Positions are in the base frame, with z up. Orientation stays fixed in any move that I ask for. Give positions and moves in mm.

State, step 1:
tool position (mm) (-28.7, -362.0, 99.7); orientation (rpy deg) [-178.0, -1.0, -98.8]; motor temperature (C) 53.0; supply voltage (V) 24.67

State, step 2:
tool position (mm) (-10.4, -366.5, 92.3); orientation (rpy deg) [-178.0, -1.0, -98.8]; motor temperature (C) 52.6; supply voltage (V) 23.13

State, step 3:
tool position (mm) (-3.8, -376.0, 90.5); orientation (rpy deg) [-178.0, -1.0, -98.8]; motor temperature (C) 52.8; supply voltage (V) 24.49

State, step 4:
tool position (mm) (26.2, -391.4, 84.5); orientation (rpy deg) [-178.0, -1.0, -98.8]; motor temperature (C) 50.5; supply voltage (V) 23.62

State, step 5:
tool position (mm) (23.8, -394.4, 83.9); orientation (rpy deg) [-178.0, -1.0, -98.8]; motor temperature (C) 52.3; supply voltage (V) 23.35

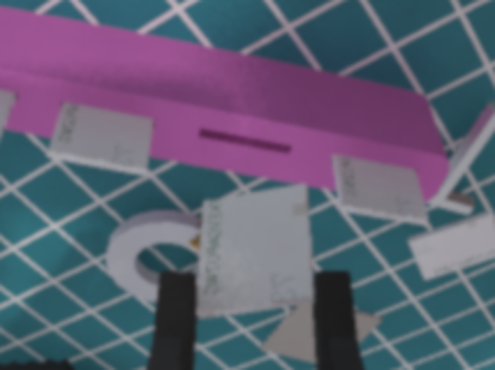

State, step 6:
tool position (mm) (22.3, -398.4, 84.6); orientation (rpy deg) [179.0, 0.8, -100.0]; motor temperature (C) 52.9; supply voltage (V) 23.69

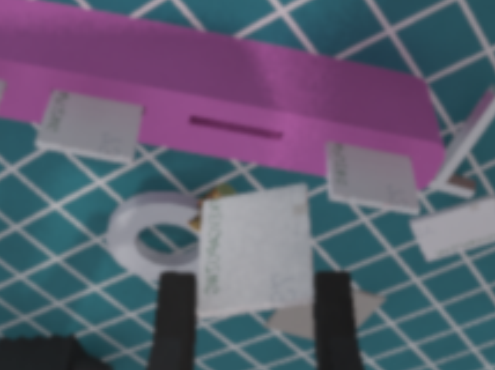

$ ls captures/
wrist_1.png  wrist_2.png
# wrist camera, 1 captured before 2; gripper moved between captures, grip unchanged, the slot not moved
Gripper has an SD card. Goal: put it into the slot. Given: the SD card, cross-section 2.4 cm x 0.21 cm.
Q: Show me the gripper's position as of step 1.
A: (-28.7, -362.0, 99.7)
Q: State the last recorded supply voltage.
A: 23.69 V
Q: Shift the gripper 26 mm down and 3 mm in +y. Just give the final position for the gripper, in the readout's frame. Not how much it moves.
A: (22.3, -395.4, 58.6)
